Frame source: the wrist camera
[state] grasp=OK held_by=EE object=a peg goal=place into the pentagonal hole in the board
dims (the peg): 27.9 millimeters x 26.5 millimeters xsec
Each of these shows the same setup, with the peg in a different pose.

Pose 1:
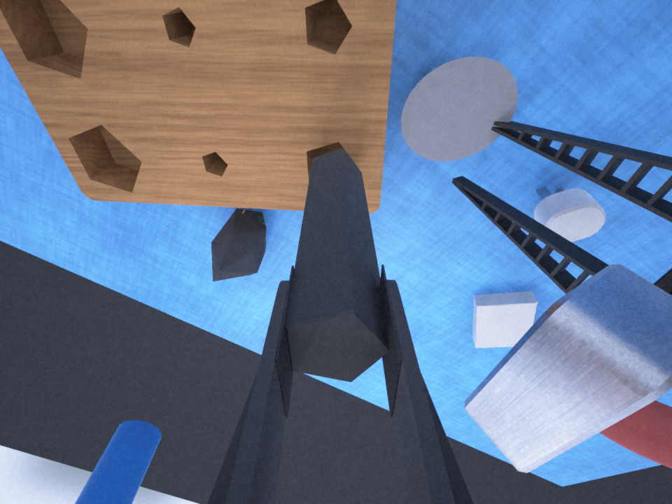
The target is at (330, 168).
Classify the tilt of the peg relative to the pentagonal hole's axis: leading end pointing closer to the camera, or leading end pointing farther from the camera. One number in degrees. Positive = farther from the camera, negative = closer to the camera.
6

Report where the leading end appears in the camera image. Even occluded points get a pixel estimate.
(335, 172)

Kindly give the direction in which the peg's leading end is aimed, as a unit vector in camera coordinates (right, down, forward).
[0.00, -0.57, 0.82]

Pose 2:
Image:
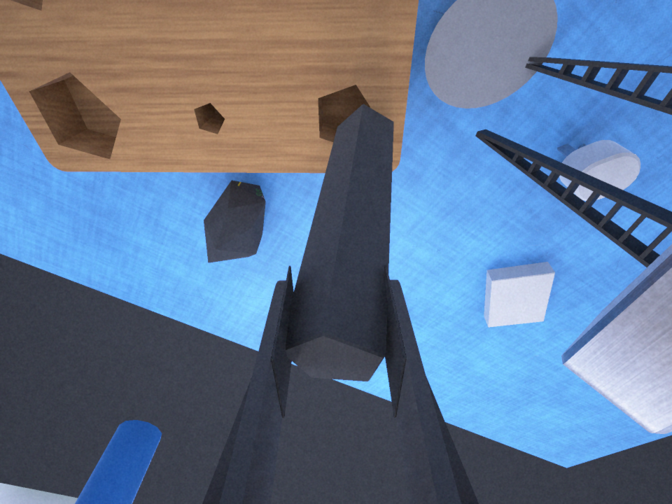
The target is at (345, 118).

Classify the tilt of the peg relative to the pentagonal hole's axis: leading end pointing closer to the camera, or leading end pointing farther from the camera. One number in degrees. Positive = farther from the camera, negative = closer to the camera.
-9

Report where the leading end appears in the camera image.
(366, 132)

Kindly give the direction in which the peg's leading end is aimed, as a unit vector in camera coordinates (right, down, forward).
[0.14, -0.74, 0.66]

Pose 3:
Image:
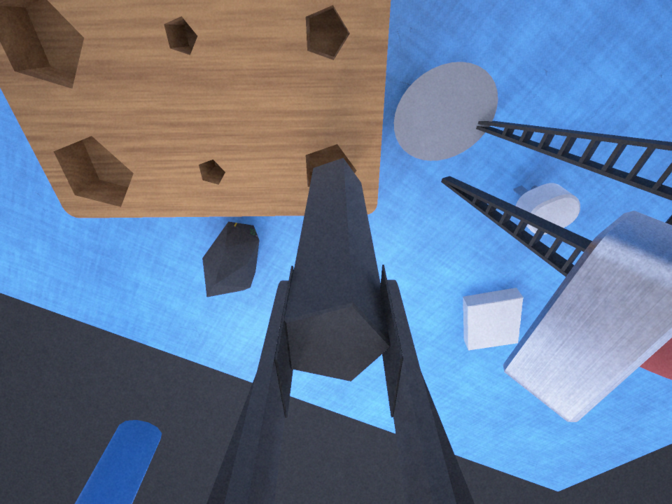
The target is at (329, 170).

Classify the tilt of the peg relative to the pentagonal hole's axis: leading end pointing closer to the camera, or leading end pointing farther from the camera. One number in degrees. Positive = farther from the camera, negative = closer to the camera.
2

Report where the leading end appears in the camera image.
(335, 182)

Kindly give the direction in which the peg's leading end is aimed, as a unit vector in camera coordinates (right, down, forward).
[0.01, -0.53, 0.85]

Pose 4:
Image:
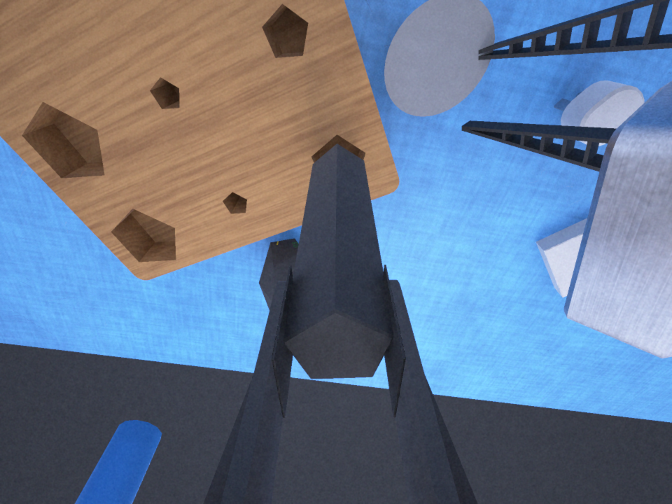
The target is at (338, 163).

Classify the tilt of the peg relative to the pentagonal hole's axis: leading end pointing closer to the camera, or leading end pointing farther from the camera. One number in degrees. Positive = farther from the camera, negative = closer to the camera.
-1

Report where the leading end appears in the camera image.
(338, 170)

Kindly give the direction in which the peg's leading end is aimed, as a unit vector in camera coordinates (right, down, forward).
[0.01, -0.59, 0.81]

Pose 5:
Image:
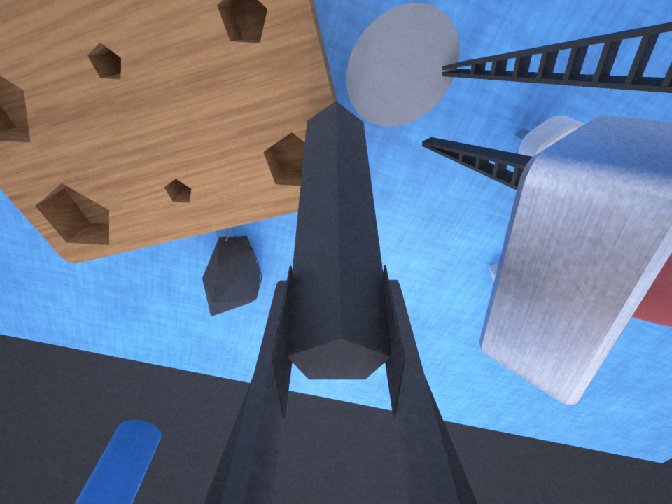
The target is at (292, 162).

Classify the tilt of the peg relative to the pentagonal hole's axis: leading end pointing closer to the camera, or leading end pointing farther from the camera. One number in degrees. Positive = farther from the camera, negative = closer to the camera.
-14

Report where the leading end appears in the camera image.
(335, 129)

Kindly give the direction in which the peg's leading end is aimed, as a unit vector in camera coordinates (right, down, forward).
[-0.01, -0.75, 0.66]

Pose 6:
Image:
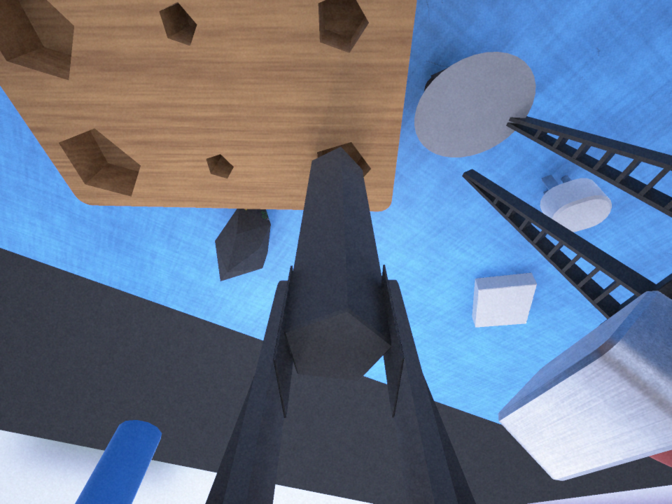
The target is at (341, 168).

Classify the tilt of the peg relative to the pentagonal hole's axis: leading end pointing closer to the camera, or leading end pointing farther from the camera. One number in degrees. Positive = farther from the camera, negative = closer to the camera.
10

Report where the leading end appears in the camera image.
(335, 172)

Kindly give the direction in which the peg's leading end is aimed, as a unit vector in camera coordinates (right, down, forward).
[0.00, -0.57, 0.82]
